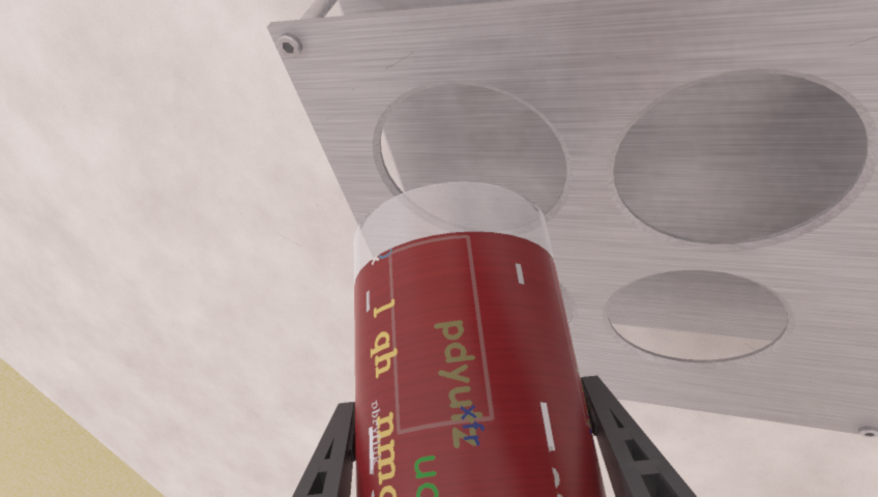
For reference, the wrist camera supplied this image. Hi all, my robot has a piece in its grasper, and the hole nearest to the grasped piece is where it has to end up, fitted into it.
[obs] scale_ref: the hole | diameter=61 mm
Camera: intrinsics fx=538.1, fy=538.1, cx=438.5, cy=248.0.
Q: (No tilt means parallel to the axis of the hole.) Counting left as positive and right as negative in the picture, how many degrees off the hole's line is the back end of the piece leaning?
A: -21°

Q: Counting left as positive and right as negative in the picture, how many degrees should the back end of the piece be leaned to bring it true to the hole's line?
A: 21°

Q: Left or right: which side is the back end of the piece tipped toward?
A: Right

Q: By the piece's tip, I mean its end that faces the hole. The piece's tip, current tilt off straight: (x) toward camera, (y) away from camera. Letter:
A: x

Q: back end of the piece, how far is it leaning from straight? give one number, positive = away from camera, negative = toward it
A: +5°

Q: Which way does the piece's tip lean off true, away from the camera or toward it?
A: Toward

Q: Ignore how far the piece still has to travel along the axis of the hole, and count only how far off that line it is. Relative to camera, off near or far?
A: Far
